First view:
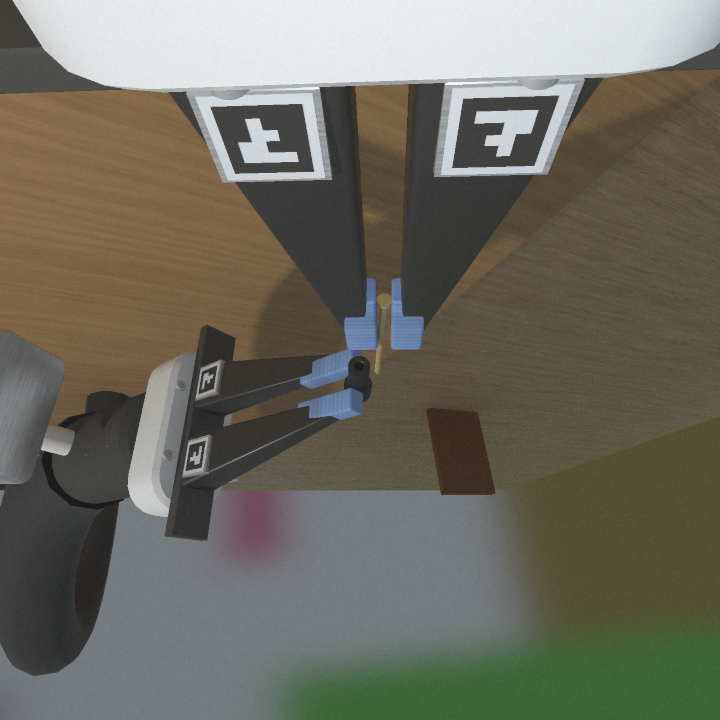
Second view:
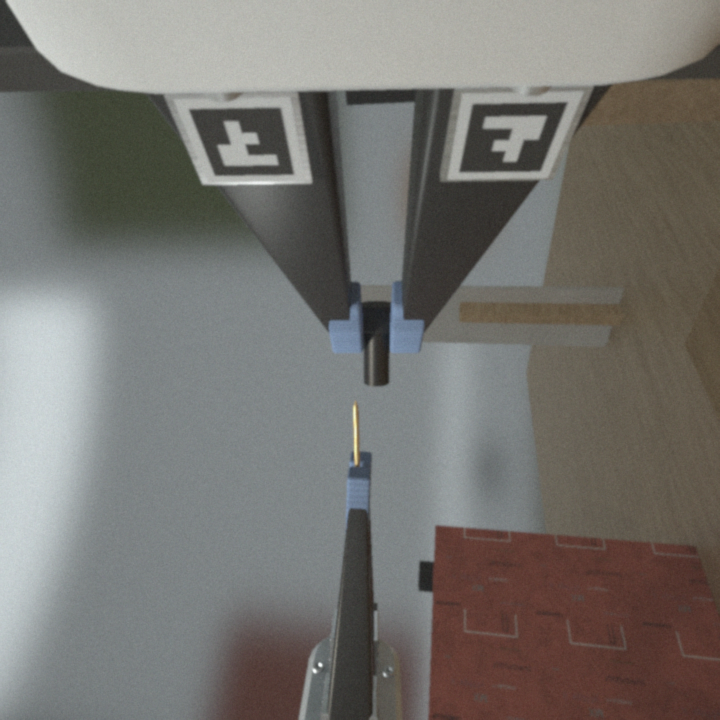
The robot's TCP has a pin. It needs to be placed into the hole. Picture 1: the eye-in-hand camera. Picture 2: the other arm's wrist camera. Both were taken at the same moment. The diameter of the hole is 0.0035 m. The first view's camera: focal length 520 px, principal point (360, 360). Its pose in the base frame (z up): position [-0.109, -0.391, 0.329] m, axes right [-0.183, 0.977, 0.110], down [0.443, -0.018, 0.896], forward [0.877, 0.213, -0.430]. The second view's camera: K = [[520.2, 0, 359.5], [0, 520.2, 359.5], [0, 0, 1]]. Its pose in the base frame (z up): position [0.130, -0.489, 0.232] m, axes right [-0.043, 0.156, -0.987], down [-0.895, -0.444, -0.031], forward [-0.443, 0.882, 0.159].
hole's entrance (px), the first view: (359, 365)
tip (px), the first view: (377, 374)
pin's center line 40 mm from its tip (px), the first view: (383, 311)
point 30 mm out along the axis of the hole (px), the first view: (362, 324)
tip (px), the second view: (355, 400)
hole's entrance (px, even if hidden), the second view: (376, 382)
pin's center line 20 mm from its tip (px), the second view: (357, 456)
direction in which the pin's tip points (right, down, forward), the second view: [-0.02, -0.96, -0.28]
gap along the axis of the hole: 8 mm
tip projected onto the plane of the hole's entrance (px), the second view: (355, 375)
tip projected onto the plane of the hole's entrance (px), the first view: (375, 383)

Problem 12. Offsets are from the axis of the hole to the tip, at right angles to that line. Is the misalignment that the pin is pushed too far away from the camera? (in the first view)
No

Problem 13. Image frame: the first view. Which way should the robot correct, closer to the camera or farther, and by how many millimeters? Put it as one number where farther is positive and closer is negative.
+6 mm

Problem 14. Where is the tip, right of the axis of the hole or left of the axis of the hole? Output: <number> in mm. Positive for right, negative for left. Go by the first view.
6
